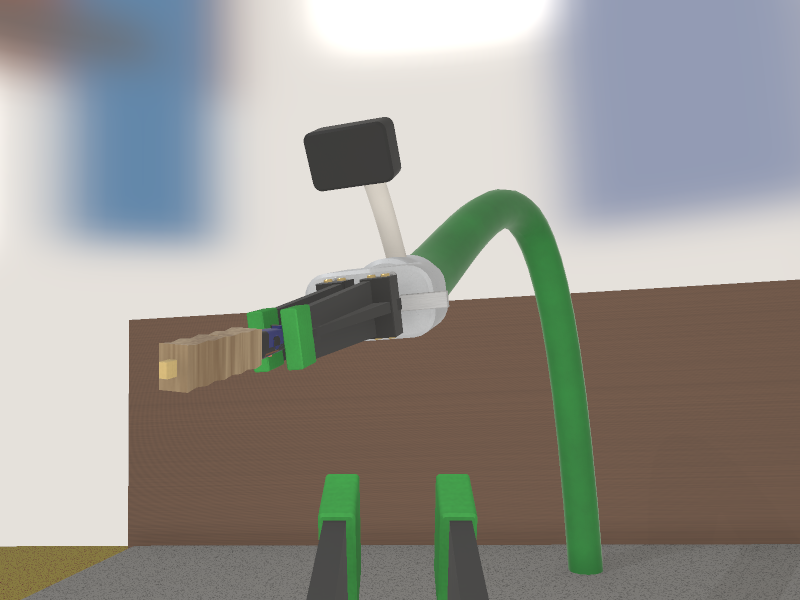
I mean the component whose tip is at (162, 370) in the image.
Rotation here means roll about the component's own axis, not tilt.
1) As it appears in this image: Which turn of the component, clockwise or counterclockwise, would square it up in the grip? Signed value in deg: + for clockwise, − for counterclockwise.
-8

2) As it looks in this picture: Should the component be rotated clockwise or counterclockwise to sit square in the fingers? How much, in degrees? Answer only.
Counterclockwise, 8 deg
